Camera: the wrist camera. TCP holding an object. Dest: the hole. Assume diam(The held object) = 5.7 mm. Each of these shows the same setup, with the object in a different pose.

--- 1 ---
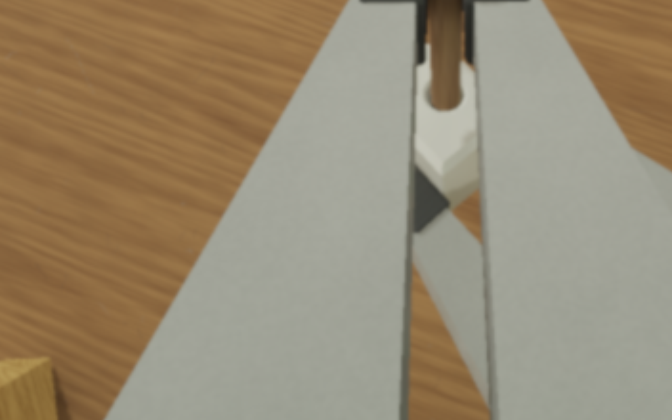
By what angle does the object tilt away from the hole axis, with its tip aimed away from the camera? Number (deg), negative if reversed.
-1
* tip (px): [445, 99]
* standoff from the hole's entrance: 5 mm

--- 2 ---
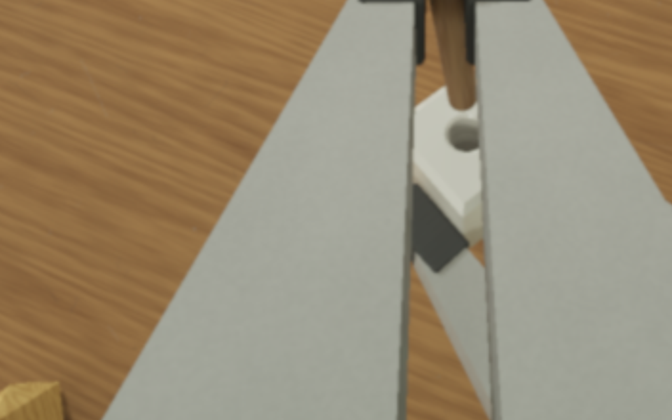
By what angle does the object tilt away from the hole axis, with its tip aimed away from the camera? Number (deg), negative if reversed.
0
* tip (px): [462, 99]
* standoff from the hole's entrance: 11 mm

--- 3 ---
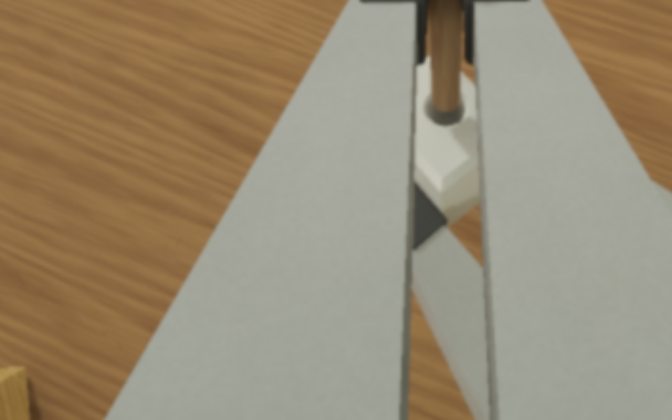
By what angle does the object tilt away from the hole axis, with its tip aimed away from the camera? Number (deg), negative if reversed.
0
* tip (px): [445, 99]
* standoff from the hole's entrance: 3 mm

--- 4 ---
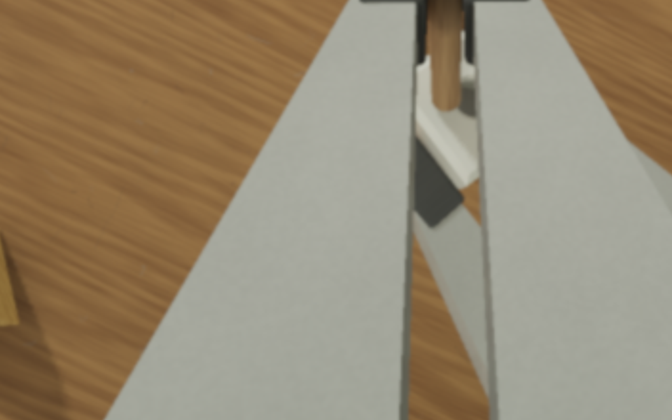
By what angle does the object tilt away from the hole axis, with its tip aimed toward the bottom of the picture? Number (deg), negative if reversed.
19
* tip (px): [445, 99]
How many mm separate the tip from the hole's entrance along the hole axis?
Unclear from nearly end-on: about 0 to 7 mm. A look from the side would settle it.

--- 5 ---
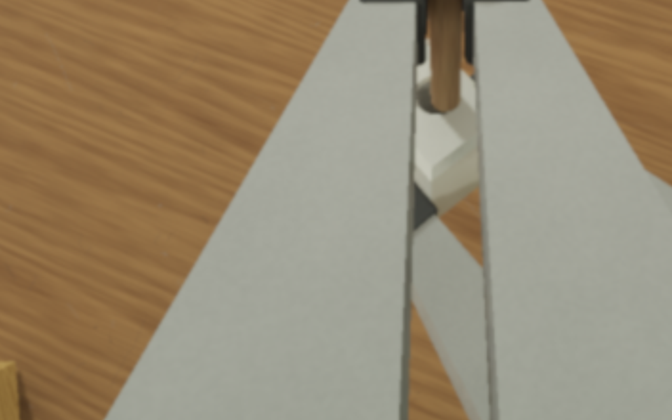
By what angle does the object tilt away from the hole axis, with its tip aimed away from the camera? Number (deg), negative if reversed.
0
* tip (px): [445, 99]
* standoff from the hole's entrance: 0 mm

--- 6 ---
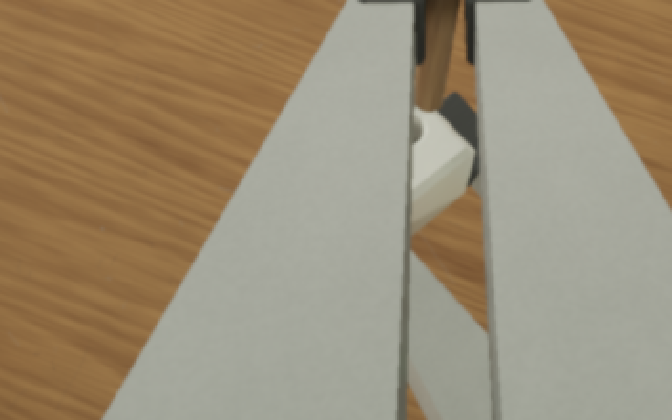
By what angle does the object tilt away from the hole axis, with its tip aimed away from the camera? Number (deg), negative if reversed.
0
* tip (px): [428, 100]
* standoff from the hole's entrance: 12 mm
